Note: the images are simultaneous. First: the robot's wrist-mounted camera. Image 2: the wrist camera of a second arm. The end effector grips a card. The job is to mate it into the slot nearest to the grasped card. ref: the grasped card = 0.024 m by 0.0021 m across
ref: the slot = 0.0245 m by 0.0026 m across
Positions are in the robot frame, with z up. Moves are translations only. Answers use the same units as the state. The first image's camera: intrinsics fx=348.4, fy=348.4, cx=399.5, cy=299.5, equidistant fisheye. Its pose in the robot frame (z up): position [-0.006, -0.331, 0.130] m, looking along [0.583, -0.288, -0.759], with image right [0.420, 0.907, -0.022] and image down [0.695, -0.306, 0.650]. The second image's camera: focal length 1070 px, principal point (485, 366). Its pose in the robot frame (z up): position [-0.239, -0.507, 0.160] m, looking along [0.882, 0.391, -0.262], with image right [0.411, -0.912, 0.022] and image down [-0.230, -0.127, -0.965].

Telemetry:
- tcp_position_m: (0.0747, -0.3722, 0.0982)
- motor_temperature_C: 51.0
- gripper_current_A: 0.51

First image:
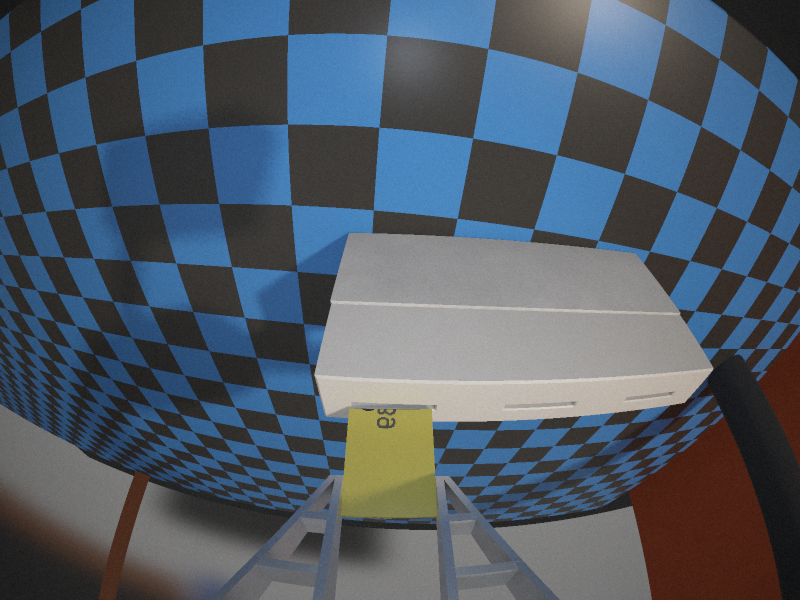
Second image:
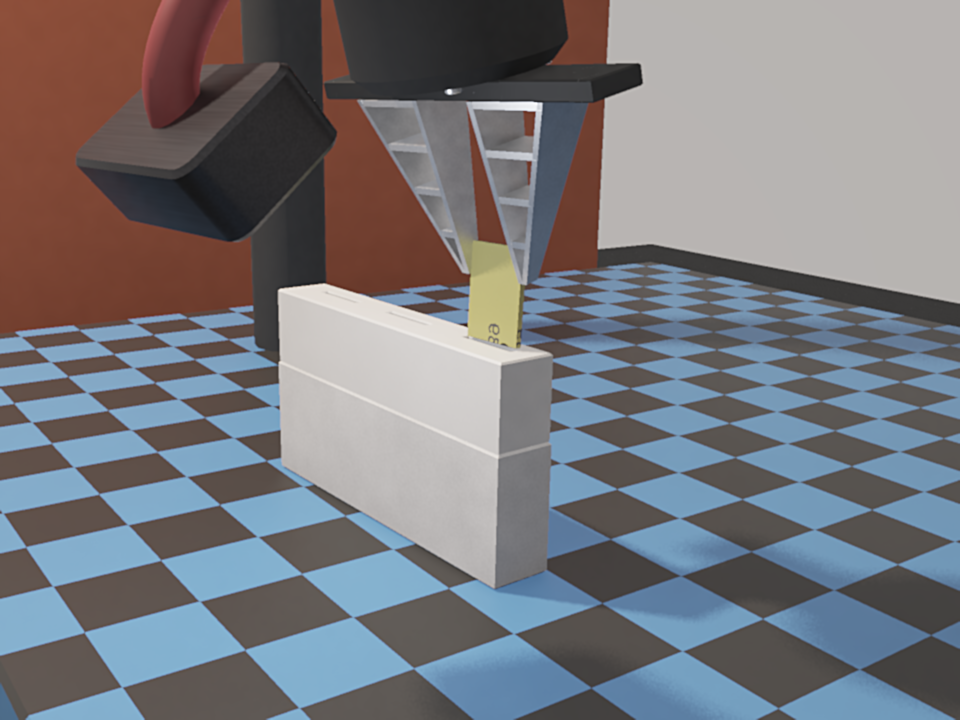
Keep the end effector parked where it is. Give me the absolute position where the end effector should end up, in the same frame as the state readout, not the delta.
(0.0747, -0.3722, 0.0982)
